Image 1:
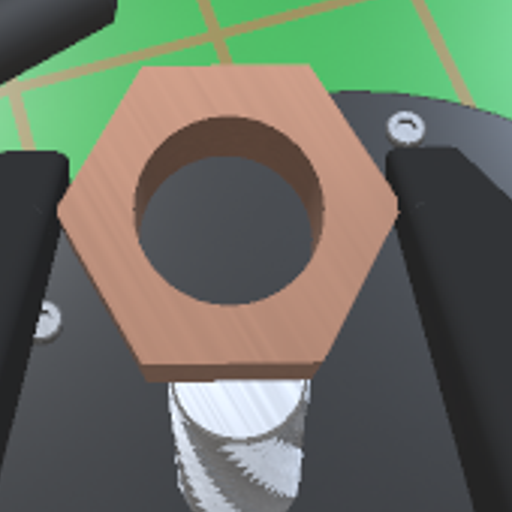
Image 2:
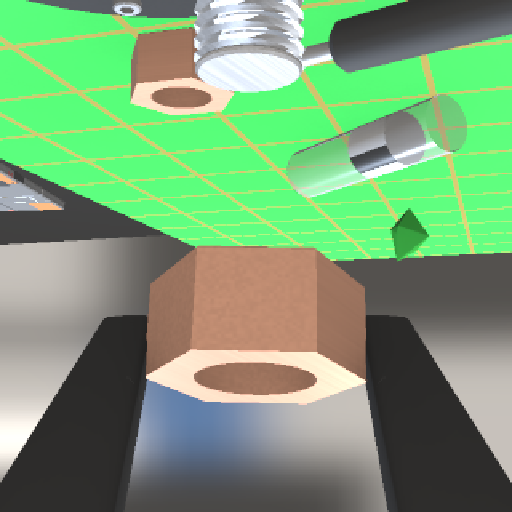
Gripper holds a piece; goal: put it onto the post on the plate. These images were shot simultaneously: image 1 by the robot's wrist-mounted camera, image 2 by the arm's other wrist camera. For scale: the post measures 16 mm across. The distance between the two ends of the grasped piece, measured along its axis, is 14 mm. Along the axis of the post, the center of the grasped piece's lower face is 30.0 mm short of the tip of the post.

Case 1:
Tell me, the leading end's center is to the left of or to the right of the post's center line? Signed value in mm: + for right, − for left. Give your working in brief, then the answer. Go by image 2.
Leading end at (257, 283), post at (248, 73)
Gap along the axis ≈ 30.0 mm
Pushed straight on, it lands at (257, 77)
Its miss has a component of 8.5 px right
Scale that way ≈ 6.97 px/mm
Offset = 8.5 / 6.97 = 1.2 mm
So: 1.2
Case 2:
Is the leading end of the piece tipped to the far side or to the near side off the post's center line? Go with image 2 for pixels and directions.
far side
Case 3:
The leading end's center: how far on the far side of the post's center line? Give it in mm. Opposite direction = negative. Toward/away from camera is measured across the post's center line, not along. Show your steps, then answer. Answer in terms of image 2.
Image 2: leading end at (257, 283), post at (248, 73)
Image 1: leading end at (225, 240), post at (238, 372)
Let g be the gap along the axis, d the offset away from image 2's camera, and s the offset to the right in image 2
s ≈ 1.2 mm
In image 2 it looks 28.4 mm out along the axis: 0.93 g + 0.37 d = 28.4
In image 1 it looks 11.9 mm out along the axis: 0.36 g + 0.93 d - 0.01 s = 11.9
Solving: g = 30.1 mm, d = 1.2 mm
So: 1.2
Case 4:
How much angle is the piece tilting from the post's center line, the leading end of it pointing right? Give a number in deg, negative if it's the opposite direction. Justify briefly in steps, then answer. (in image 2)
Leading end at (257, 283)
10 mm back along its center line: (255, 353)
If it were straight, that would be at (257, 356)
The difference has a component of 1.8 px left
At about 7.41 px/mm, that's 1.8 / 7.41 = 0.2 mm
Its tail end leans asin(0.2 / 10) = 1° that way, so its leading end points right
So: 1
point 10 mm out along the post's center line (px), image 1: (238, 337)
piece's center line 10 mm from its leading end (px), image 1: (228, 217)
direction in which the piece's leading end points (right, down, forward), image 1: [-0.01, 0.38, 0.92]
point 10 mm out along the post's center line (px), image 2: (248, 141)
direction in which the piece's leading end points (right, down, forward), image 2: [0.02, -0.92, 0.40]
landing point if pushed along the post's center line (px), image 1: (227, 360)
